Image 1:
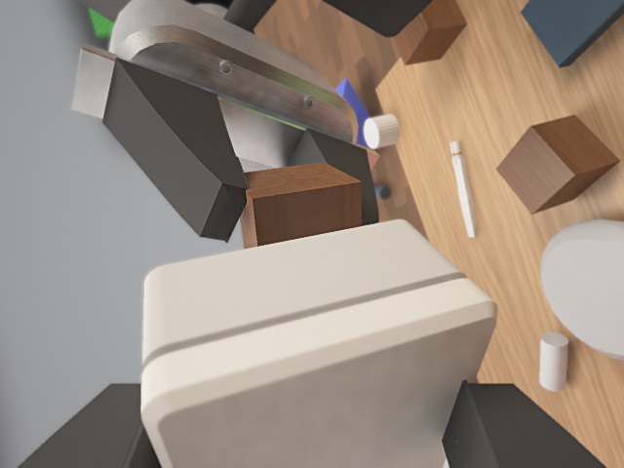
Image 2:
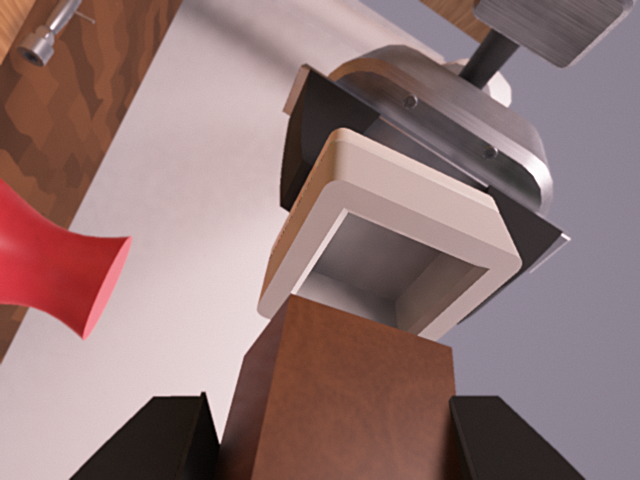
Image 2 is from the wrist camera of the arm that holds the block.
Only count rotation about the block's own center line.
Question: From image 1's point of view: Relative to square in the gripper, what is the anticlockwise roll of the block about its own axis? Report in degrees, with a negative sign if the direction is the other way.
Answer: 24
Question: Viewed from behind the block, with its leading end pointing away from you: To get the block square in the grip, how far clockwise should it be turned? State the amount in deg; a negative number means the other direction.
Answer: -24
